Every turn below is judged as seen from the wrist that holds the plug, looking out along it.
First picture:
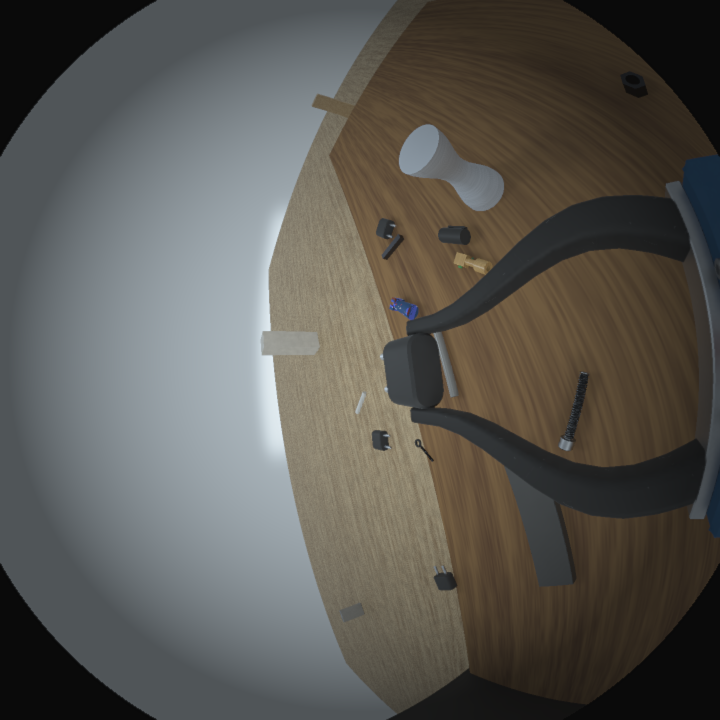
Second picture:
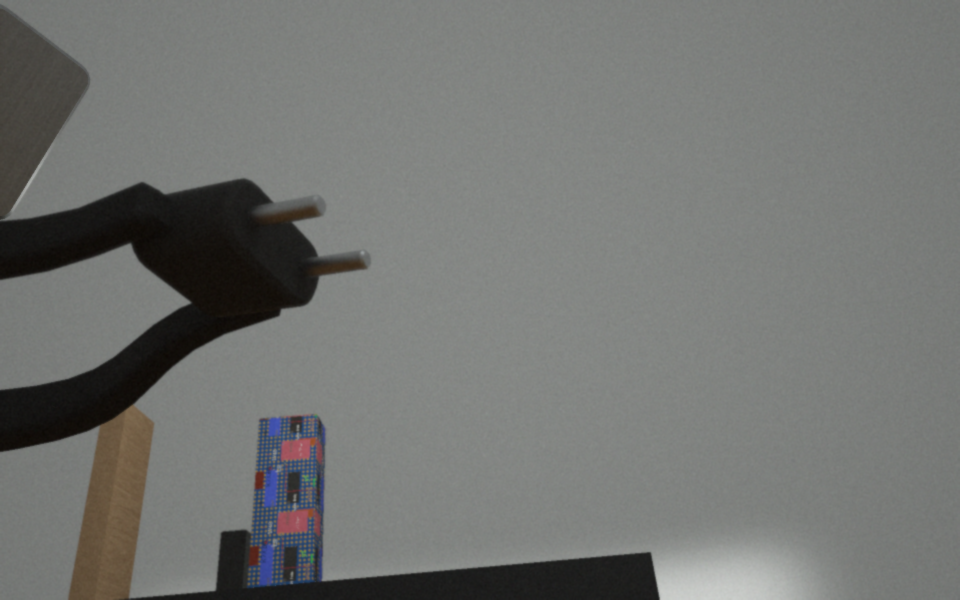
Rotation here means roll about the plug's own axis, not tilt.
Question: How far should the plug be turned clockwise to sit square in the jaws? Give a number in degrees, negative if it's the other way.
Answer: +5

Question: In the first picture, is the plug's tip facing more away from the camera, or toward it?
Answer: away
